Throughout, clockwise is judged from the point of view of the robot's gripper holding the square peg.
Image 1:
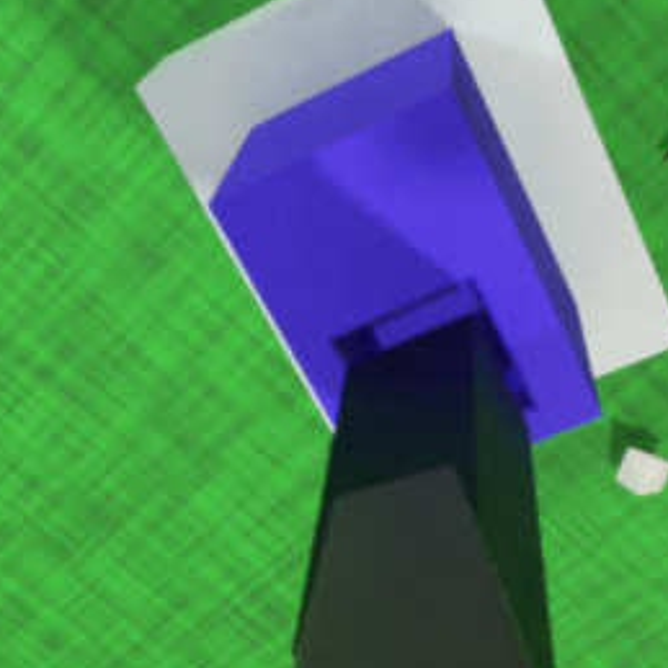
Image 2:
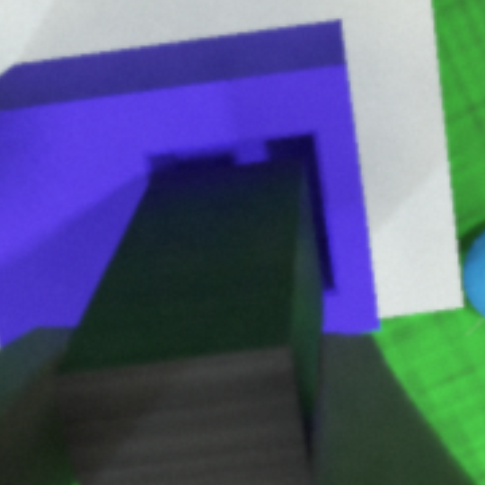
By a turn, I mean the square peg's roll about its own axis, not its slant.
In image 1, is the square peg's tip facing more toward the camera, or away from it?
Away

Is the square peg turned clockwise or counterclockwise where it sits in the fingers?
Counterclockwise

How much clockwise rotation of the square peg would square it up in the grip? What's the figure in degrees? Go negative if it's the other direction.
9
